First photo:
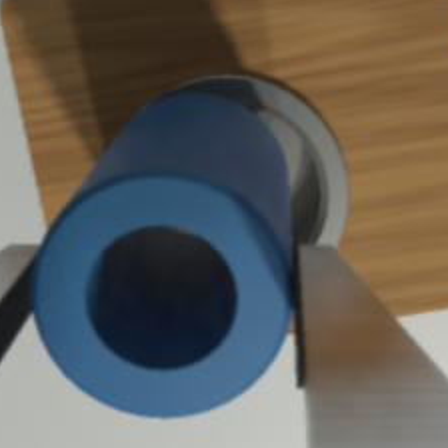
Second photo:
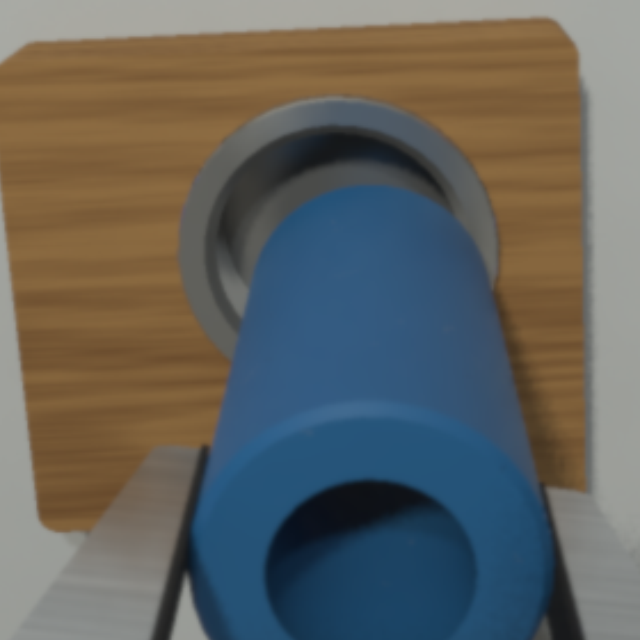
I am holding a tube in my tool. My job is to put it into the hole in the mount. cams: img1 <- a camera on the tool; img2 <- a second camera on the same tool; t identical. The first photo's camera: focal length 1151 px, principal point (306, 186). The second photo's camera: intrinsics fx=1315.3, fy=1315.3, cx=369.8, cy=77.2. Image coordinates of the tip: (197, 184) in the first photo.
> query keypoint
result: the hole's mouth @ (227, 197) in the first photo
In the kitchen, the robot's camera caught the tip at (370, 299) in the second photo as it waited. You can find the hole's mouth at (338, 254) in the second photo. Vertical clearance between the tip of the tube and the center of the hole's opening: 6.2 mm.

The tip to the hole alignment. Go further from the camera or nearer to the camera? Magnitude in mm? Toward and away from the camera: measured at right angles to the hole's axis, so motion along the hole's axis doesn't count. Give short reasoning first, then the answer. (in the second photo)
The second photo: tip at (370, 299), hole at (338, 254)
The first photo: tip at (197, 184), hole at (227, 197)
Let g be the gap along the axis, d the offset away from the second photo's camera, and s the offset to the right in the second photo
s ≈ 5.0 mm
In the second photo it looks 6.2 mm out along the axis: 0.35 g + 0.94 d - 0.03 s = 6.2
In the first photo it looks -1.4 mm out along the axis: 0.24 g - 0.93 d + 0.27 s = -1.4
Solving: g = 6.0 mm, d = 4.5 mm
Answer: 4.5 mm nearer
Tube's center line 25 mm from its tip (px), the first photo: (187, 216)
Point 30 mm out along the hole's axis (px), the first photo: (219, 238)
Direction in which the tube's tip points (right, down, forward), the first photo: [-0.02, -0.22, 0.97]
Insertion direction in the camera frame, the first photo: [-0.02, -0.22, 0.97]
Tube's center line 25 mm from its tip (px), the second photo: (370, 374)
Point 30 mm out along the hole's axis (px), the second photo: (332, 336)
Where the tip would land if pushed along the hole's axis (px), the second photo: (370, 284)
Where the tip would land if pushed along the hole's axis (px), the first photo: (199, 177)
